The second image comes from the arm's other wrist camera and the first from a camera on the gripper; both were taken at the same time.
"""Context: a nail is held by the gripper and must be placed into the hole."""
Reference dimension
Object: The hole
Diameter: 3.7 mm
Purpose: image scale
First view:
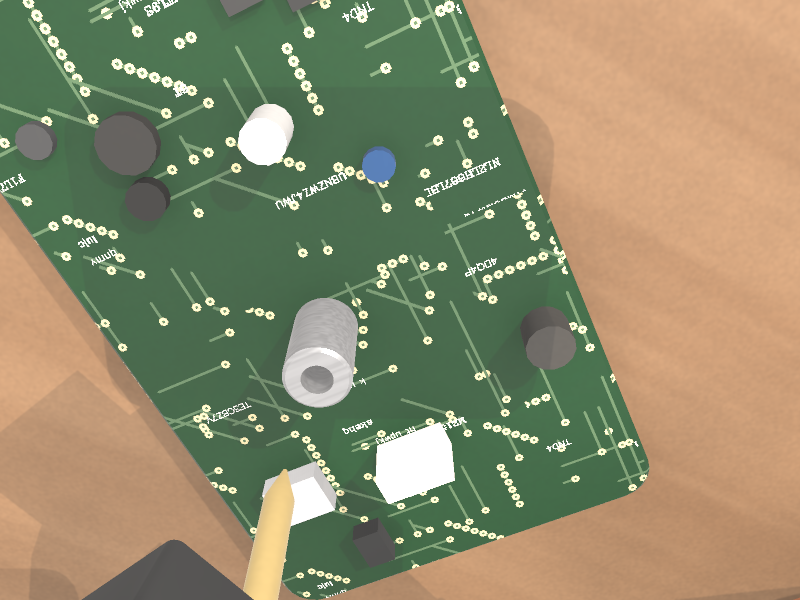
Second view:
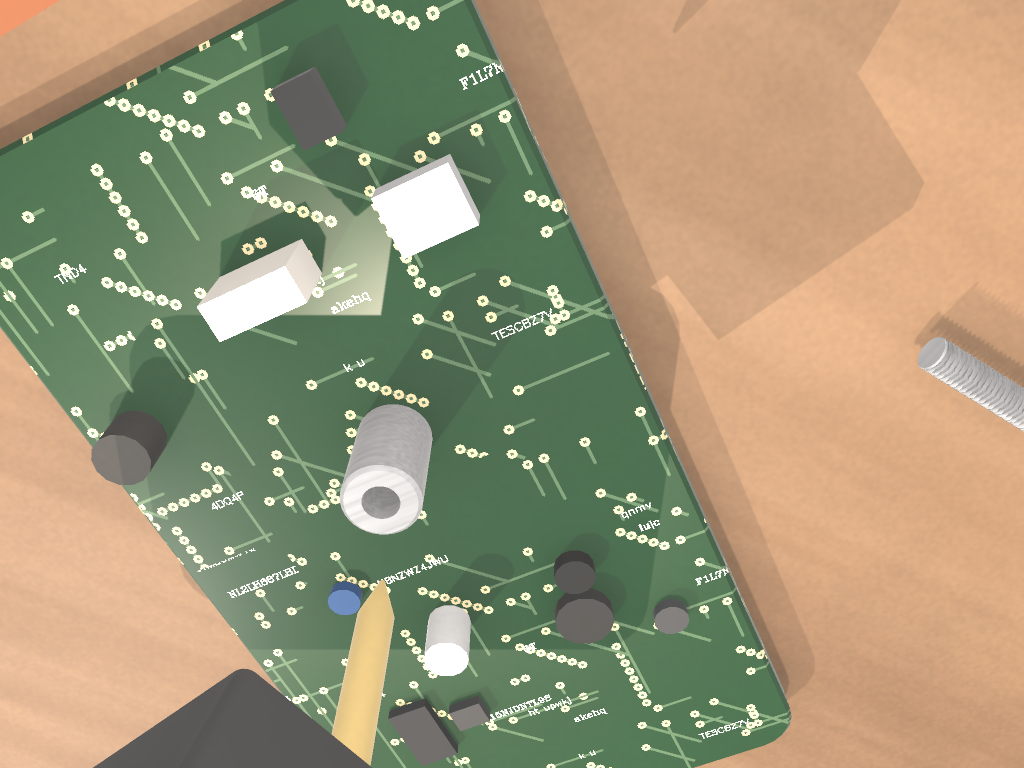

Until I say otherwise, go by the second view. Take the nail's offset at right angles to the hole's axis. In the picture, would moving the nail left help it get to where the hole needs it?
Yes
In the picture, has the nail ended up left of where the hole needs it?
No
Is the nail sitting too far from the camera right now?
No
